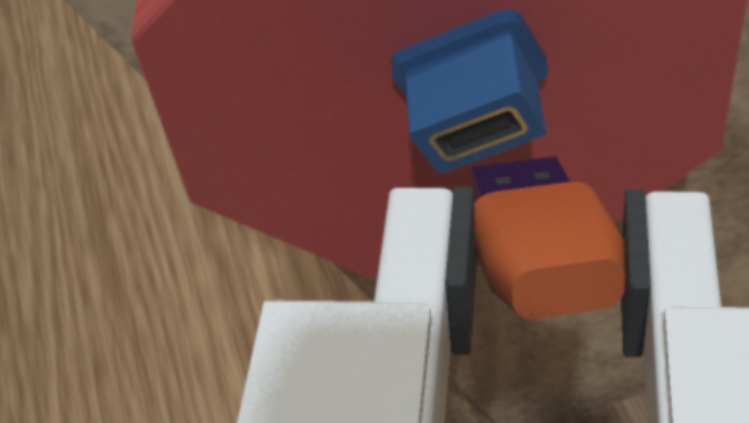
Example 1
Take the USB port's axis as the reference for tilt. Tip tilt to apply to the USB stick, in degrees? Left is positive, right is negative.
-8°
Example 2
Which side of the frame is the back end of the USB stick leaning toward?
Right
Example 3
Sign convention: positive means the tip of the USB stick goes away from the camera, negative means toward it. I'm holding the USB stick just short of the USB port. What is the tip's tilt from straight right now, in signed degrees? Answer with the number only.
24
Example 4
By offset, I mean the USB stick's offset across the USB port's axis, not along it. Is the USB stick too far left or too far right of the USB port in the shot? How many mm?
Right, 4.4 mm
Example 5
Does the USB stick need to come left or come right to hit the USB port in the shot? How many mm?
Left, 4.4 mm
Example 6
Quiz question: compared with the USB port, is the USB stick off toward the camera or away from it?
Toward it
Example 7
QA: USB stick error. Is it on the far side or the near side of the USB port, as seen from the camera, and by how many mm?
Near side, 7.9 mm
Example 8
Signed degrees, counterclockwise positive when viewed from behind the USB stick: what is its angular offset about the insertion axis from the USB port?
-25
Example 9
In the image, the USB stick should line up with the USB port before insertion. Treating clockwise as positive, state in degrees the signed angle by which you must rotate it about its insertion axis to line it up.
-25°
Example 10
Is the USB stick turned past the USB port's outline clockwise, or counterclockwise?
clockwise
